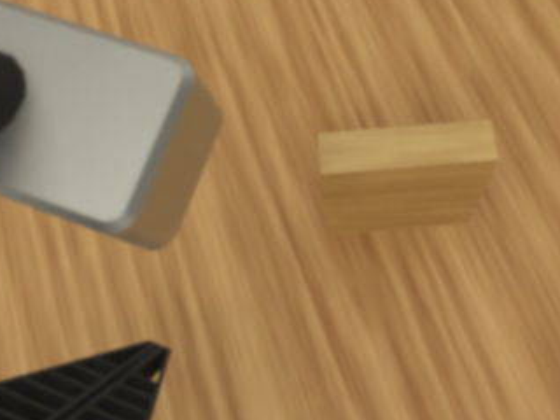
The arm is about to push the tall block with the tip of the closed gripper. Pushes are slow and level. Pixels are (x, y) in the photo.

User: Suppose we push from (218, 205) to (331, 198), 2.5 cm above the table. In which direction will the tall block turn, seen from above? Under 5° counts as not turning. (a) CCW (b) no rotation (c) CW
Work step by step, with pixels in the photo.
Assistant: In the photo, it goes mostly right.
The center of mass is at (401, 183). Projected to the push's height, it's at (399, 195).
The push's line passes through the center of mass.
Pushing right, through the center of mass, slides it with almost no turn.
Answer: b
